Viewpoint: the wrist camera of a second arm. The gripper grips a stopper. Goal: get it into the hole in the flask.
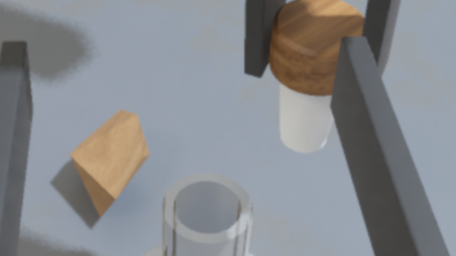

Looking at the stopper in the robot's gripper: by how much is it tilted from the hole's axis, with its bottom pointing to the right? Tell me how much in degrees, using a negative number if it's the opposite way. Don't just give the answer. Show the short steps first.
Bottom at [303, 135]
30 mm back along its center line: [316, 52]
If it were straight, that would be at [317, 51]
The difference has a component of 1.0 px to the left
At about 4.15 px/mm, that's 1.0 / 4.15 = 0.2 mm
Its top leans asin(0.2 / 30) = 0° that way
Answer: 0
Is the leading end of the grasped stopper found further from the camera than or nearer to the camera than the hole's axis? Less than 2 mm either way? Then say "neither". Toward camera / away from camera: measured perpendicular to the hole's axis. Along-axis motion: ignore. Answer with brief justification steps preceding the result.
Bottom at [303, 135], hole at [207, 206]
Gap along the axis ≈ 0.3 mm
Pushed straight in, it lands at [303, 136]
Its miss has a component of 82.3 px further from the camera
Scale that way ≈ 2.87 px/mm
Offset = 82.3 / 2.87 = 28.7 mm
Answer: Further
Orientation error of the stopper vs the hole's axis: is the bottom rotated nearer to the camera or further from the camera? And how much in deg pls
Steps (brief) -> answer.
If it were straight, the stopper would be seen about 45° from end-on
It's seen about 43° from end-on
Its top leans 45 - 43 = 2° nearer to the camera, so its bottom points further from the camera
Answer: 2 degrees further
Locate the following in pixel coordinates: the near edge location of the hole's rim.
[203, 233]
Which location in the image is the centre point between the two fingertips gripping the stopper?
[315, 66]
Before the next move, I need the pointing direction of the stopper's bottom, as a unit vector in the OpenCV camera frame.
[0.02, 0.72, 0.69]
